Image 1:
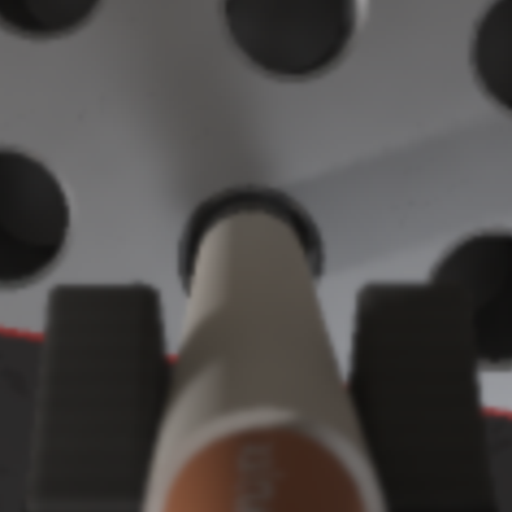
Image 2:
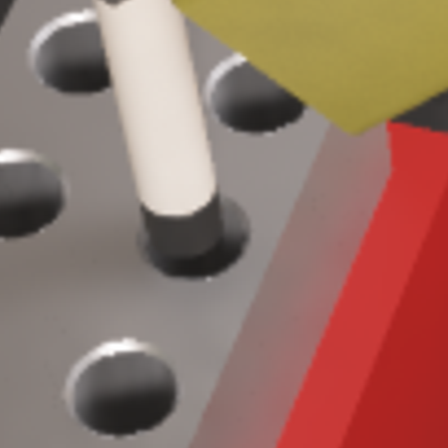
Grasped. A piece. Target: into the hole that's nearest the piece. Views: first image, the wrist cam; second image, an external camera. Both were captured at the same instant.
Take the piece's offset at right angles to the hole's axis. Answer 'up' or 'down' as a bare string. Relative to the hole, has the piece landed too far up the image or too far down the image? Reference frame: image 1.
up
